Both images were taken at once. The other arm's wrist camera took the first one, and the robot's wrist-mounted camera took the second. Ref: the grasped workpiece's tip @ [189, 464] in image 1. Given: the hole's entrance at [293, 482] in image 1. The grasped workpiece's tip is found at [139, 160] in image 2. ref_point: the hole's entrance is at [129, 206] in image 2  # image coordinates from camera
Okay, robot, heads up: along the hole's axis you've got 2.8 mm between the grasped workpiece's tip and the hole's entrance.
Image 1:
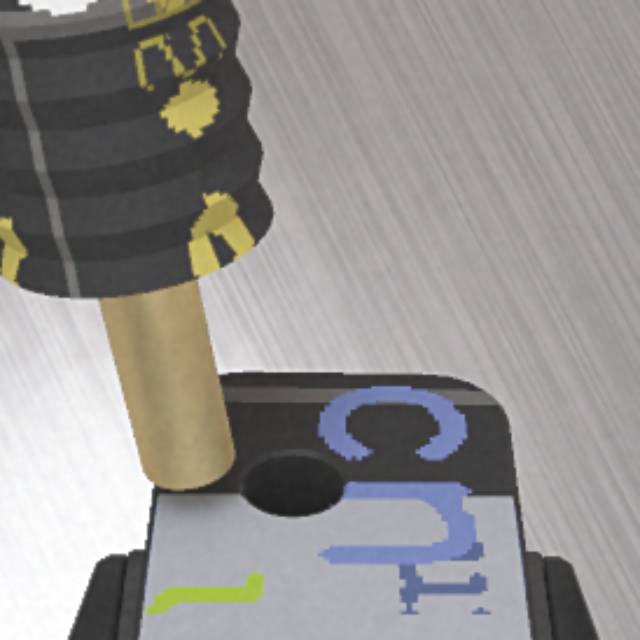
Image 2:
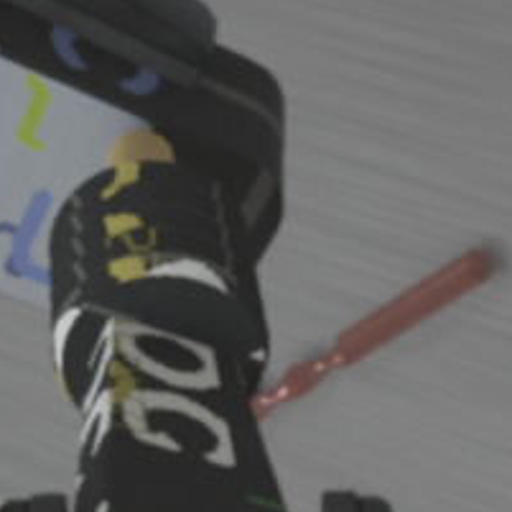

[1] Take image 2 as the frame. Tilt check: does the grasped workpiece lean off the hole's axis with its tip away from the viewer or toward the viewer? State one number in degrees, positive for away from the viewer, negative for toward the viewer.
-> 7

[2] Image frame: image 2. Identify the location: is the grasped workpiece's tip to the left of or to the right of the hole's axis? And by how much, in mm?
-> 0 mm

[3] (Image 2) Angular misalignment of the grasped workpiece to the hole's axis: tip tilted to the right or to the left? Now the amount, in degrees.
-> left, 6 deg

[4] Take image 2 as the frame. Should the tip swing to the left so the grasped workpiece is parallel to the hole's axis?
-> no

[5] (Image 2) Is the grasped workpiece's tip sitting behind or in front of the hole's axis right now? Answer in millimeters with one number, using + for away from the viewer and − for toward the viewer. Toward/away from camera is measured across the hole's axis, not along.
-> -7

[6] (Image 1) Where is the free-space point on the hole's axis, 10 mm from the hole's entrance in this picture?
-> [290, 360]

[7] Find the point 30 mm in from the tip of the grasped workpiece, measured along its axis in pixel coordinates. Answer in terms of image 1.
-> [82, 13]

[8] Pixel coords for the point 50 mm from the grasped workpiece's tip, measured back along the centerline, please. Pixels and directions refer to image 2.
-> [177, 485]

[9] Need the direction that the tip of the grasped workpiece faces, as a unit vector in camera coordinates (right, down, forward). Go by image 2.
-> [-0.14, -0.65, 0.75]

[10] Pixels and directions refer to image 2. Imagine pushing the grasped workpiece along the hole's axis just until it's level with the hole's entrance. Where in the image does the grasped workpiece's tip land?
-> [141, 143]

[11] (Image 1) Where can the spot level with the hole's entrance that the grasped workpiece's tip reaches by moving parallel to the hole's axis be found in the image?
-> [192, 496]
